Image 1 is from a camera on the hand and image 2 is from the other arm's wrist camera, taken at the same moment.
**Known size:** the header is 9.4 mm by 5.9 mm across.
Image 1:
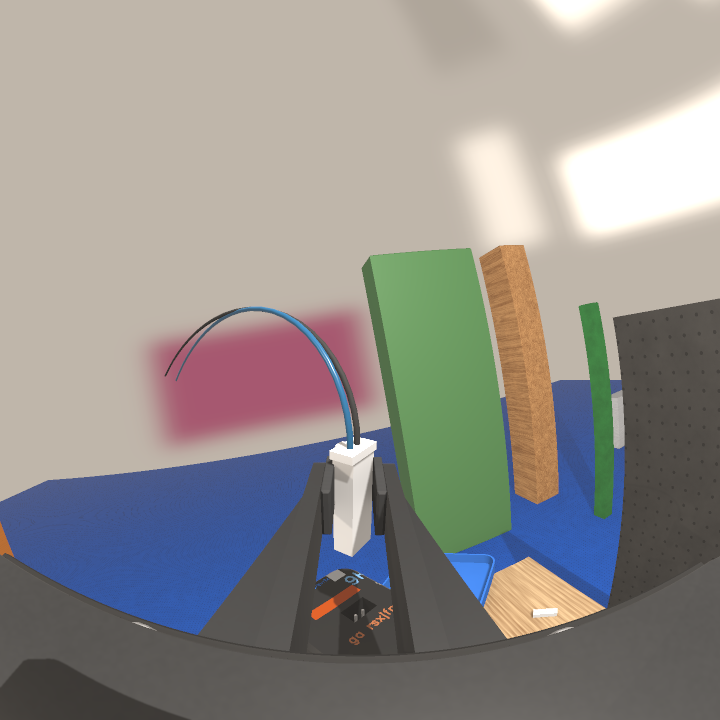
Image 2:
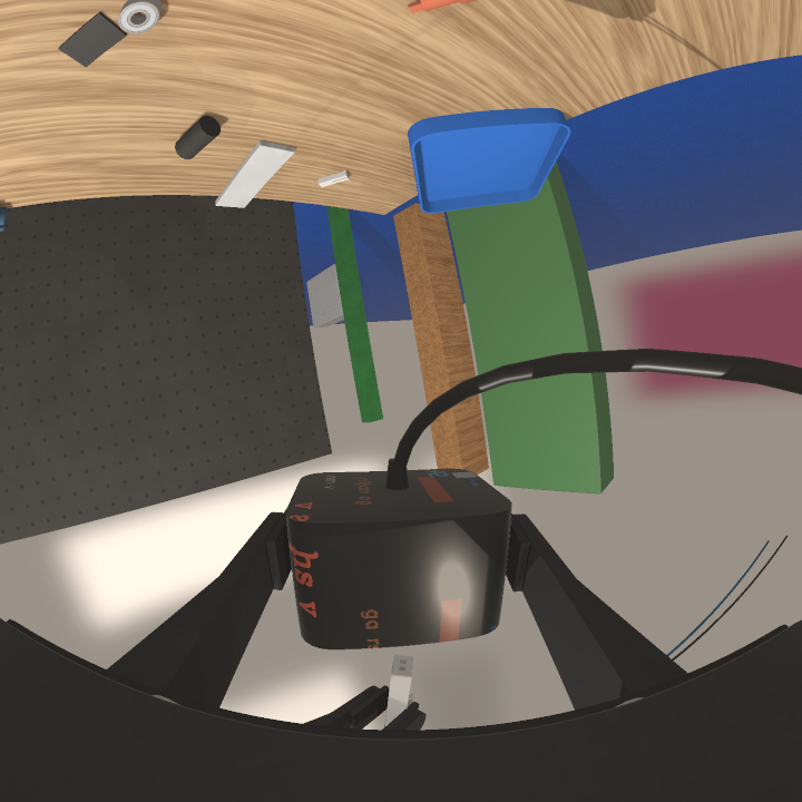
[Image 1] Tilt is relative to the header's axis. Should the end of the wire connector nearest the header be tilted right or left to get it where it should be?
right
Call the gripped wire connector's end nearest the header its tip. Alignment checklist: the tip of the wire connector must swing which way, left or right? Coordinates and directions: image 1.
right
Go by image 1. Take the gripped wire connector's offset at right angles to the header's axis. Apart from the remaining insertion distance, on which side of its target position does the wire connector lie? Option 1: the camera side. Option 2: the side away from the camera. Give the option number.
2
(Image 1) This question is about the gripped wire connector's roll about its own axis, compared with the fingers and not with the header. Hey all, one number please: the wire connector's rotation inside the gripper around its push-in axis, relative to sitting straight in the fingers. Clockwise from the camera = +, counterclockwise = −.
32°
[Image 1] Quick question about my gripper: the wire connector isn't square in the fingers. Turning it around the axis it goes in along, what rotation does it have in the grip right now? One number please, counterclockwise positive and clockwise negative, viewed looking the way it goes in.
-32°
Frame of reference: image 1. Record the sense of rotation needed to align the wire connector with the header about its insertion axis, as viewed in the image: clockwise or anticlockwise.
clockwise
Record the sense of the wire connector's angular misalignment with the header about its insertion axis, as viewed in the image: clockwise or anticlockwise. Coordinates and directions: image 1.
anticlockwise
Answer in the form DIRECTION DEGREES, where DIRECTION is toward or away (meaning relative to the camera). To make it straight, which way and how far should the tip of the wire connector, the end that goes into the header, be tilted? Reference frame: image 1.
toward 3
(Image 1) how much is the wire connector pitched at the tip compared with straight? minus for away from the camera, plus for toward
-3°
